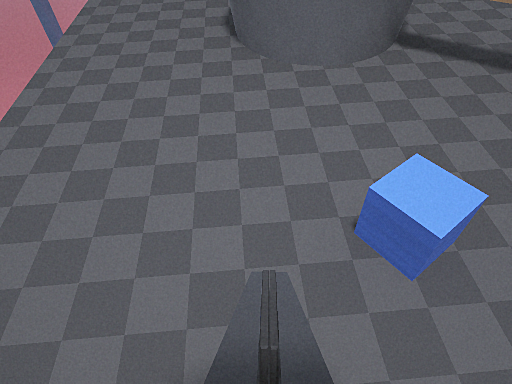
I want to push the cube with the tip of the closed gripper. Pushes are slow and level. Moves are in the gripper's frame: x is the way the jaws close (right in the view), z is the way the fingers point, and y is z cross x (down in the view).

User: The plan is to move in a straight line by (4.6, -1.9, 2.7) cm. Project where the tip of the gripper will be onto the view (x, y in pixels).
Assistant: (388, 208)

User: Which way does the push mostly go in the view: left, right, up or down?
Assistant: right

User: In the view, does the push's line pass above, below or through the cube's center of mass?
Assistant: Above it

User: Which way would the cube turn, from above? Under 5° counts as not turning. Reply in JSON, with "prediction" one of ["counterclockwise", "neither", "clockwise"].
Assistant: {"prediction": "clockwise"}
